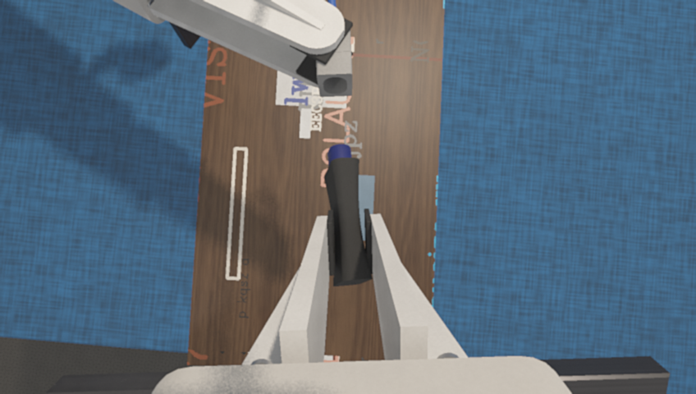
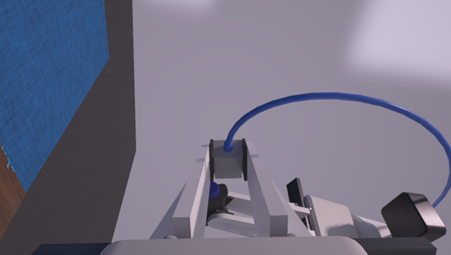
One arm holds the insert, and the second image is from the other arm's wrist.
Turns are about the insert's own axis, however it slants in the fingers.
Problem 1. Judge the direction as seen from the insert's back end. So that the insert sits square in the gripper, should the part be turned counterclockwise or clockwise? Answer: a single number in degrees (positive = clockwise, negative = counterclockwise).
-12.5
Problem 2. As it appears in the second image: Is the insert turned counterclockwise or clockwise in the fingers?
counterclockwise
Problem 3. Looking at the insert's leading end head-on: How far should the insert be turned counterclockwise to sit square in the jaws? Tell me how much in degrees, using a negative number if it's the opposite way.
-12.5
